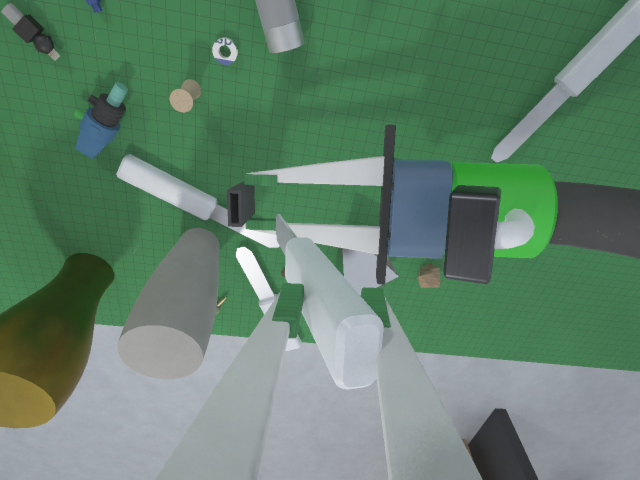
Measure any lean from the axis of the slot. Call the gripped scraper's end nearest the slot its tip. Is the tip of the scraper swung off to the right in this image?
No.
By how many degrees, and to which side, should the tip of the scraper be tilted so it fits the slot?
16° to the right
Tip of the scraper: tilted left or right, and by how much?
Left by 16°
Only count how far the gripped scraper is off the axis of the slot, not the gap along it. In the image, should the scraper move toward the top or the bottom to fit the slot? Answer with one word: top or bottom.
top
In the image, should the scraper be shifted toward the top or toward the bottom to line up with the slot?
Toward the top
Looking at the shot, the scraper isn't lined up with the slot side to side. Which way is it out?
Right
